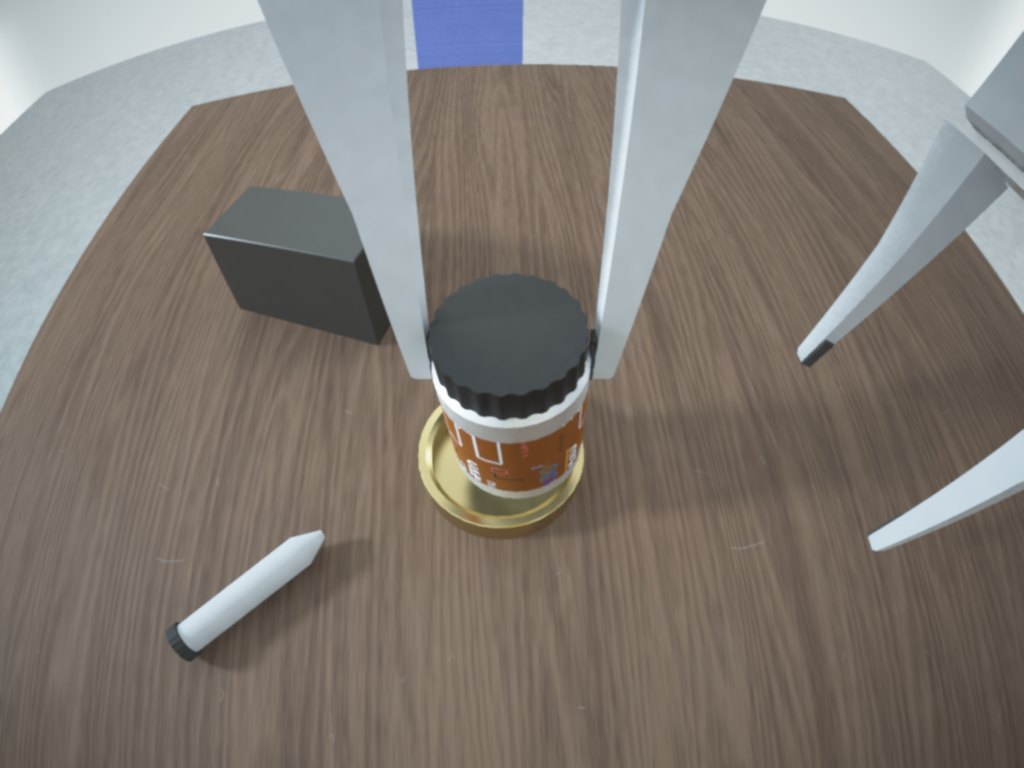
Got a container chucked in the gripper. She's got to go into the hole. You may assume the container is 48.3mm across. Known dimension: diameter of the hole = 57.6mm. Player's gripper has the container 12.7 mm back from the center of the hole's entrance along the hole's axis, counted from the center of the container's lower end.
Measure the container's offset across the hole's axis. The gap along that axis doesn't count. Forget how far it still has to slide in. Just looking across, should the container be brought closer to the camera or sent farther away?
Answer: farther away
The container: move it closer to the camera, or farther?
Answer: Farther
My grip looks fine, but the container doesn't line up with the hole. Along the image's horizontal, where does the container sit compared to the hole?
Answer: To the right of it.
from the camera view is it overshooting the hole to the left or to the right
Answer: to the right
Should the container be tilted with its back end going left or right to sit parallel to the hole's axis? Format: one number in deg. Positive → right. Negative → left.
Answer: 3
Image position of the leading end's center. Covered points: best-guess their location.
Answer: (518, 442)
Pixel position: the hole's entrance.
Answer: (500, 448)
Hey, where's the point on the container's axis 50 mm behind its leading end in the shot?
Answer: (511, 363)
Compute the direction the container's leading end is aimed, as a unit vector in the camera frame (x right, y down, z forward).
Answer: [0.05, 0.57, 0.82]
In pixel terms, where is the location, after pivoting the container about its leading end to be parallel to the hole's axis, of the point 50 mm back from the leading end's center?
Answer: (520, 363)
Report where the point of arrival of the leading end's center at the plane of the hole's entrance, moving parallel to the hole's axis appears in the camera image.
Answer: (518, 457)
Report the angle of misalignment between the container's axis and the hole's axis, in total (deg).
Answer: 3°
